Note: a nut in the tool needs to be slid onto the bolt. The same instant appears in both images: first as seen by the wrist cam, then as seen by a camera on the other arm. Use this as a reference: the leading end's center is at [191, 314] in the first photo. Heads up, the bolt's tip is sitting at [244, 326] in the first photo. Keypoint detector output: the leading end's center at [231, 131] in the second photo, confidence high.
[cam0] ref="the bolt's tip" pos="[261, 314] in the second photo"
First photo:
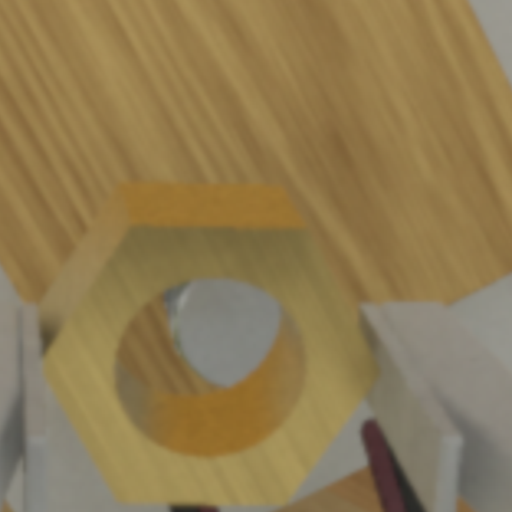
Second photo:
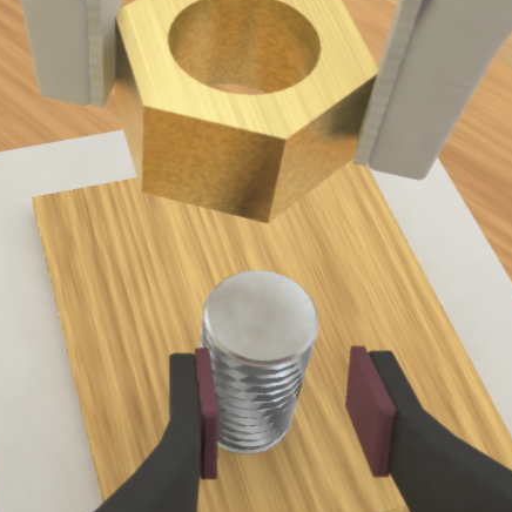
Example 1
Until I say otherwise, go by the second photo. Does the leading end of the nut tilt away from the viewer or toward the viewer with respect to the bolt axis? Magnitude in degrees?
0°

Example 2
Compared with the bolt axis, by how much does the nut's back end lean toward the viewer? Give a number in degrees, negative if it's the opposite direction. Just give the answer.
0

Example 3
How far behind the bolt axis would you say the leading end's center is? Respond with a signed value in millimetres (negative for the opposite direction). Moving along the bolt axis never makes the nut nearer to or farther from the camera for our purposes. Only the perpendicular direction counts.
13.1

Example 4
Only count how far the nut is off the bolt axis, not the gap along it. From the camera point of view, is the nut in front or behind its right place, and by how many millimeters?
Behind, 13.1 mm

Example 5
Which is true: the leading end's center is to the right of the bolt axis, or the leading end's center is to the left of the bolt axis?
left

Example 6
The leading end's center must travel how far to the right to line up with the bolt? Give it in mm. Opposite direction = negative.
8.9

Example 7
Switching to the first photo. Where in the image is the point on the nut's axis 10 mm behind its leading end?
[202, 345]

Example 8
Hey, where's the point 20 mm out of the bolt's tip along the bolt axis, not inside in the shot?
[264, 383]

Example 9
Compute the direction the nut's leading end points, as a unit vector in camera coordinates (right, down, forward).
[0.00, -0.30, 0.95]

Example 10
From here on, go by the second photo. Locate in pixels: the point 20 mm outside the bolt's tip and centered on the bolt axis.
[275, 240]

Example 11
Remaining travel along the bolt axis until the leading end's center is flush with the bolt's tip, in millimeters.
28.2 mm

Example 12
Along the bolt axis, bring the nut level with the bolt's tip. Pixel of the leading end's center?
[219, 246]

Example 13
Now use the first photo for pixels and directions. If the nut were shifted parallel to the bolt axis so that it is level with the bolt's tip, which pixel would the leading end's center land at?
[172, 240]
